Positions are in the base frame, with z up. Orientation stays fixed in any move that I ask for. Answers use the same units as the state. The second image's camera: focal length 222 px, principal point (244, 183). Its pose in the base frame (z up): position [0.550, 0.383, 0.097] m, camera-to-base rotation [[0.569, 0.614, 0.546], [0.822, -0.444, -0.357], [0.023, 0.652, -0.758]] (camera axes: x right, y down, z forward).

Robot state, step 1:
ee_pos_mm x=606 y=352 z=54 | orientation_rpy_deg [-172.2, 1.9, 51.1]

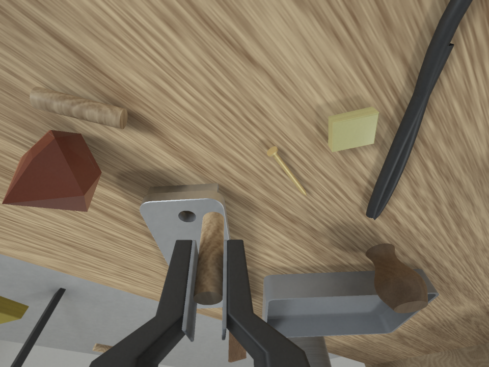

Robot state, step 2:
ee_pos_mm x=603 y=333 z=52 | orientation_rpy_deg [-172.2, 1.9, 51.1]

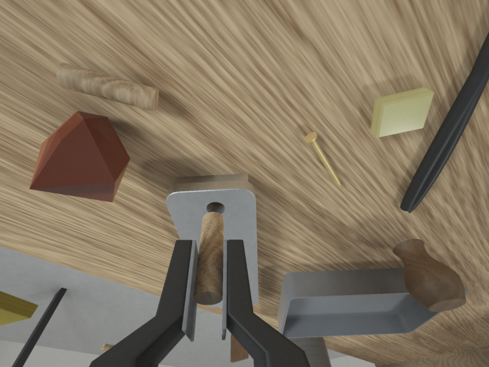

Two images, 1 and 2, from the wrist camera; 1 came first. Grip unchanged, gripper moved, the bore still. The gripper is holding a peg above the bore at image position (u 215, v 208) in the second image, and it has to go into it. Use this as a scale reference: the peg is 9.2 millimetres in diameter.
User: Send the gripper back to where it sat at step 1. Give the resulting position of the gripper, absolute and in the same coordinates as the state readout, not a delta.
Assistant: x=606 y=352 z=54
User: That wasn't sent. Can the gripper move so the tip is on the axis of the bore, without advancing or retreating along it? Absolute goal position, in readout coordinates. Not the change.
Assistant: x=614 y=324 z=52
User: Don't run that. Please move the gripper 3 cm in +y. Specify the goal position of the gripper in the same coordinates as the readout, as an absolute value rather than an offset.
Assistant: x=603 y=363 z=52
